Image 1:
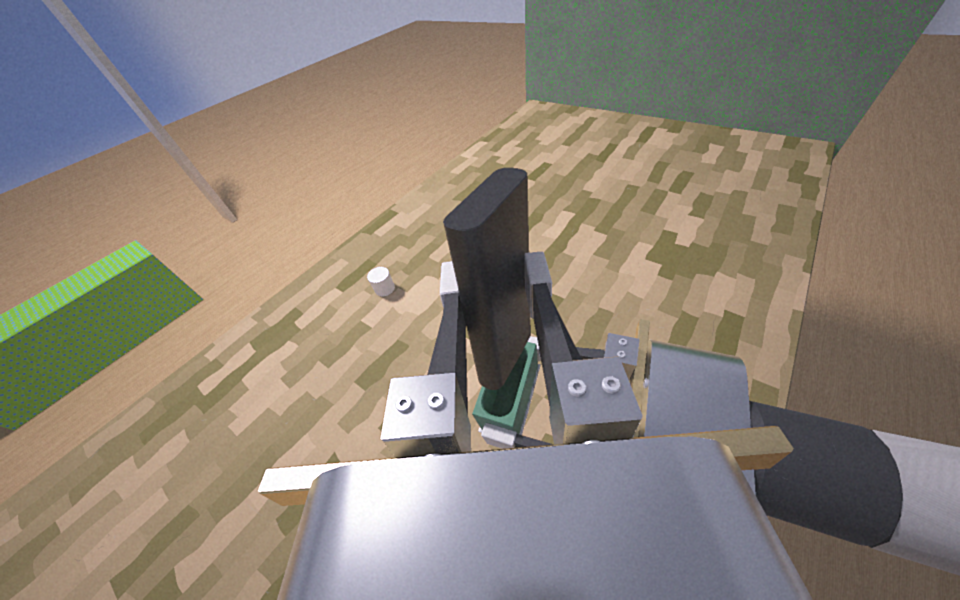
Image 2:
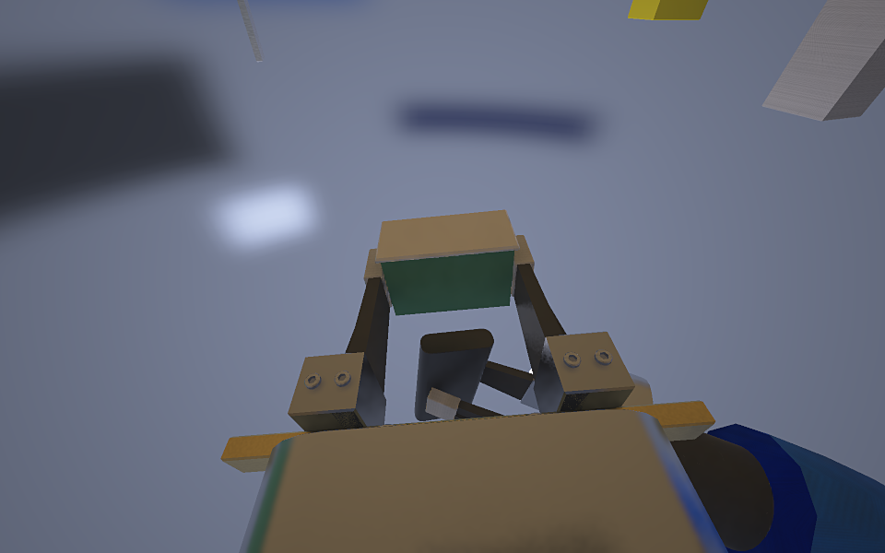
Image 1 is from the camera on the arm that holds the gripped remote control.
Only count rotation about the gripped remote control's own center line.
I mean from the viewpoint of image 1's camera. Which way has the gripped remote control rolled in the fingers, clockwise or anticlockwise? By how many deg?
Clockwise, 31.6°

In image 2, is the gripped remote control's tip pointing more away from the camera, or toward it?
Toward

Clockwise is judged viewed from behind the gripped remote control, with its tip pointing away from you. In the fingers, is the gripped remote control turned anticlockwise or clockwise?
Clockwise
